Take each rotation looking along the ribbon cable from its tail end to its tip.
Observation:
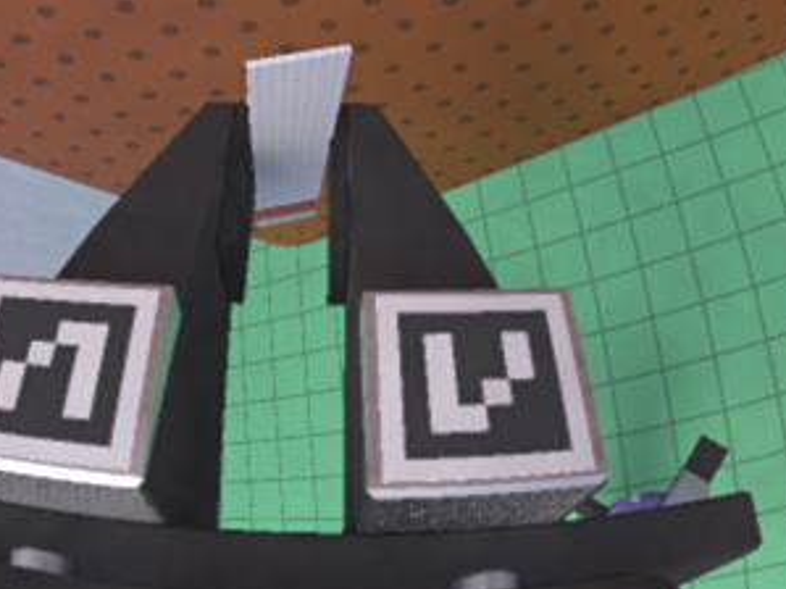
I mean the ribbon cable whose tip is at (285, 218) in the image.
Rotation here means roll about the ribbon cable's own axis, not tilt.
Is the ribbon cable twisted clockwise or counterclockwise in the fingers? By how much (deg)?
Counterclockwise, 14 degrees
